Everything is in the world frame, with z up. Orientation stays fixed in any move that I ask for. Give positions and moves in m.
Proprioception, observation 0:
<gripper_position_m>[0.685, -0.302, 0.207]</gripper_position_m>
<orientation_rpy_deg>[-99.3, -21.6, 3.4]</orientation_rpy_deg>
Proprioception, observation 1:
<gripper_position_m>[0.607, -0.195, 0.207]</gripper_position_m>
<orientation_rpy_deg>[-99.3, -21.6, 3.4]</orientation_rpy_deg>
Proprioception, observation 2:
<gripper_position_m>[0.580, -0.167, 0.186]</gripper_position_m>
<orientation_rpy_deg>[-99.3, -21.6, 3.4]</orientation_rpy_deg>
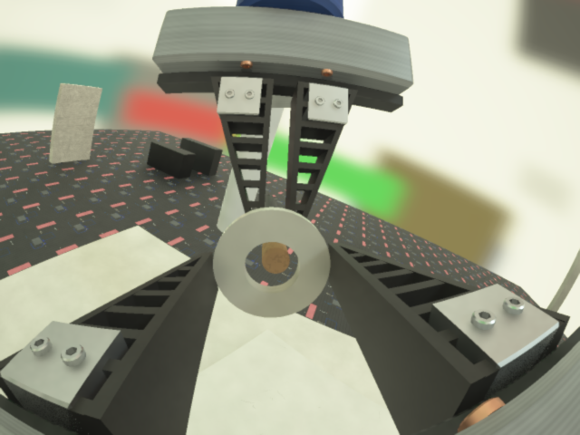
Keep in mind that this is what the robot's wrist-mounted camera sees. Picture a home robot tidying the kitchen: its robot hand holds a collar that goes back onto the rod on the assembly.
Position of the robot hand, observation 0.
[0.685, -0.302, 0.207]
